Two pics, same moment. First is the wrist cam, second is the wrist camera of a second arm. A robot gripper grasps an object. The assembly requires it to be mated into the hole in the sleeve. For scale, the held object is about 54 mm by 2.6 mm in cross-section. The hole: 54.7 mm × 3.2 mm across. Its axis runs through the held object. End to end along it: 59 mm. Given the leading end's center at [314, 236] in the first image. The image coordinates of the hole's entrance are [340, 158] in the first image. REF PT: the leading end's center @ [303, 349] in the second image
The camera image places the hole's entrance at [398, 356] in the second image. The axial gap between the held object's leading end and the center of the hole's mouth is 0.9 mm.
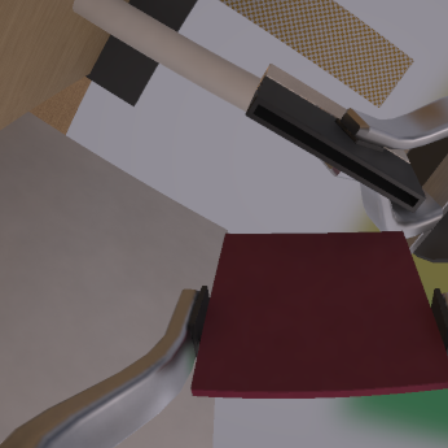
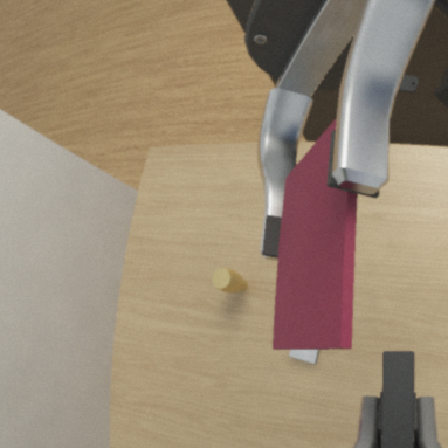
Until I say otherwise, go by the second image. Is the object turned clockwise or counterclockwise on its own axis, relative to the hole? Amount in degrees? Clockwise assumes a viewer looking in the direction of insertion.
counterclockwise, 32°
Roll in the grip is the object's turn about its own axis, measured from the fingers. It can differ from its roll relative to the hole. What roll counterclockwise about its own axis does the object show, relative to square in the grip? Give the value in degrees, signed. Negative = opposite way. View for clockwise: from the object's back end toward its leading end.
0
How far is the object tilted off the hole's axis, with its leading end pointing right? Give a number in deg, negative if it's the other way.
0
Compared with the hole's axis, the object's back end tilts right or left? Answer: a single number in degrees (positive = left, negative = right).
0
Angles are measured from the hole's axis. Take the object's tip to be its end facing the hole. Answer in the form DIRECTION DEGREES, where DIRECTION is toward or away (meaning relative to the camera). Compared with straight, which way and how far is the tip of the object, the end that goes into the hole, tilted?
away 2
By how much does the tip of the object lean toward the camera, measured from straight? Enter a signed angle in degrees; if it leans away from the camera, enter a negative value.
-2°
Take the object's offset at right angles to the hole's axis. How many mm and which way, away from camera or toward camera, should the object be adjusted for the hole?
4.4 mm away from the camera.
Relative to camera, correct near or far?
Far
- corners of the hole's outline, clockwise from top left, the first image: [258, 103], [419, 199], [413, 207], [252, 113]
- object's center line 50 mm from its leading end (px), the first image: [322, 361]
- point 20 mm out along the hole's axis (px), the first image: [345, 191]
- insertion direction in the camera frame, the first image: [-0.02, -0.39, 0.92]
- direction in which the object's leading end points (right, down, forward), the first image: [-0.05, -0.40, 0.92]
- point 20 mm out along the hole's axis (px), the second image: [399, 284]
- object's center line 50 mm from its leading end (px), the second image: [314, 172]
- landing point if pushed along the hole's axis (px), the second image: [303, 352]
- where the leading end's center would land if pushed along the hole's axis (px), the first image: [314, 234]
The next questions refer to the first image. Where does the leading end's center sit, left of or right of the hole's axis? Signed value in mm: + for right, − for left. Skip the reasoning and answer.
-8.9
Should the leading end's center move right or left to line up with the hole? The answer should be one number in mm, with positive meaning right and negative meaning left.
8.9
